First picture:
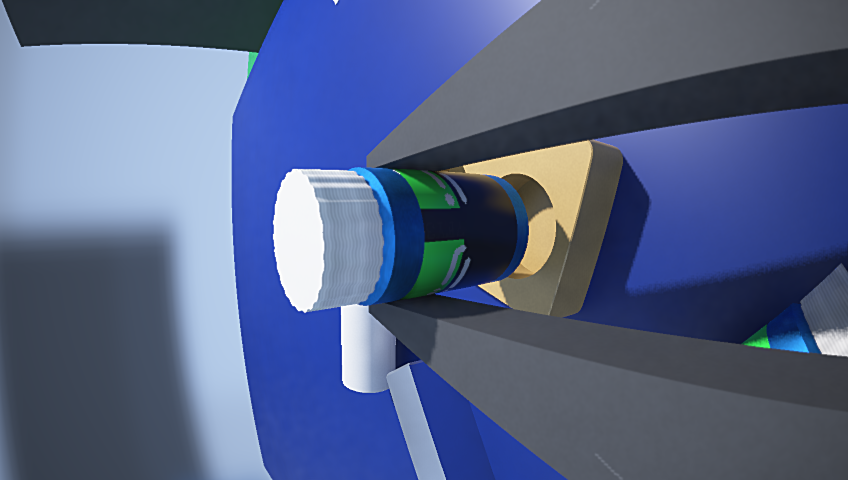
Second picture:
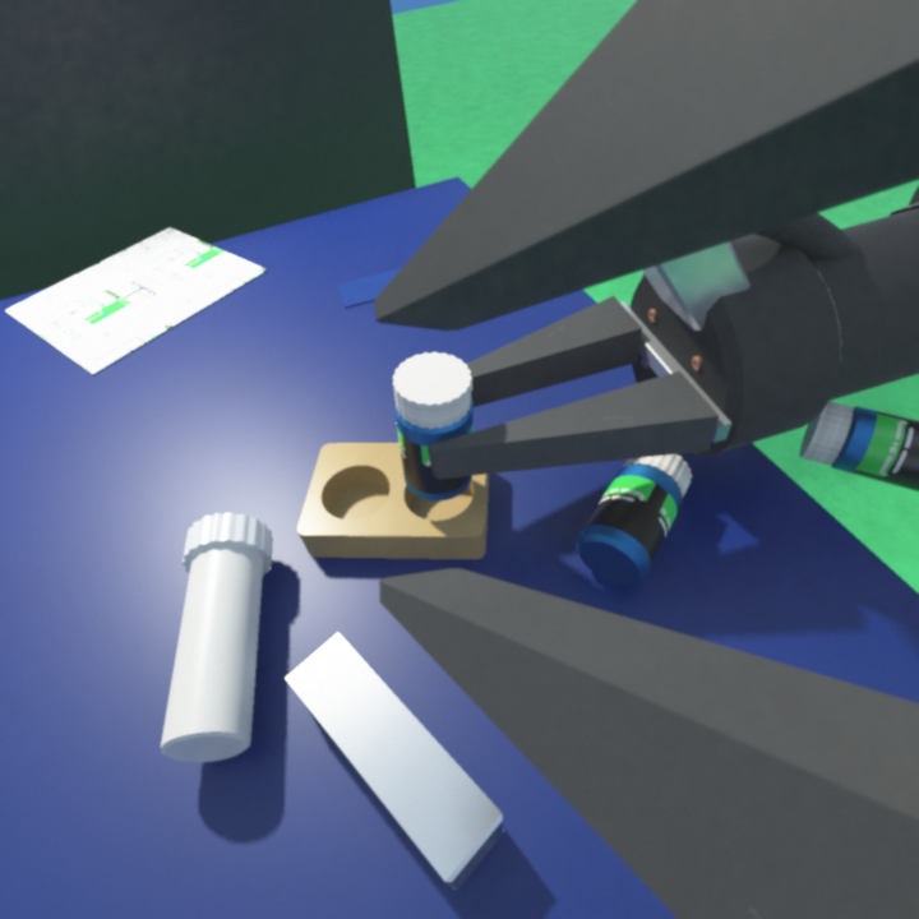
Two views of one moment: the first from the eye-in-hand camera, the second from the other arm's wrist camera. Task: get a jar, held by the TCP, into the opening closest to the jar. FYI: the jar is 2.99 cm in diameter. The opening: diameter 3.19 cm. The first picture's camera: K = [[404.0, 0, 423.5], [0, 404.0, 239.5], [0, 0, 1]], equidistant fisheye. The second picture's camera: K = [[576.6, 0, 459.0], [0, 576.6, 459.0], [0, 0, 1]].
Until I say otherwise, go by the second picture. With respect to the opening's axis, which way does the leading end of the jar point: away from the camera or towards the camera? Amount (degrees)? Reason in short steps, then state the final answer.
Leading end at [438, 476]
50 mm back along its center line: [433, 391]
If it were straight, that would be at [423, 391]
The difference has a component of 1.7 px towards the camera
At about 1.79 px/mm, that's 1.7 / 1.79 = 0.9 mm
Its rear end leans asin(0.9 / 50) = 1° that way, so its leading end points away from the camera
Final answer: Away, 1°
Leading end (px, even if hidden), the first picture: [490, 228]
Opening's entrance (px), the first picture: [513, 226]
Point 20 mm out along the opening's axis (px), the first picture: [463, 227]
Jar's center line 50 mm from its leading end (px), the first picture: [325, 238]
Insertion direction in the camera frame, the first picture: [0.82, -0.03, 0.57]
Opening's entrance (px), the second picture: [438, 491]
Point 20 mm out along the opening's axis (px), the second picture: [433, 462]
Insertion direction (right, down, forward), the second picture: [0.08, 0.66, 0.75]
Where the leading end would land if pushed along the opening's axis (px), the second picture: [441, 491]
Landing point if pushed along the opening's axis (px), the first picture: [516, 227]
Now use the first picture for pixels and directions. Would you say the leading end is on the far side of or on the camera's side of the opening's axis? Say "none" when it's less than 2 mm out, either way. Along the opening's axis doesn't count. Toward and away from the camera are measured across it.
none
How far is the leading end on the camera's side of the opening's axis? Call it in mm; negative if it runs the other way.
1.0
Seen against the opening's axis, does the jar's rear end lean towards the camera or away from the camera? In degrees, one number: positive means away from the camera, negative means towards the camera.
-4
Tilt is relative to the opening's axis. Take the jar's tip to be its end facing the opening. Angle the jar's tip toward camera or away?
toward
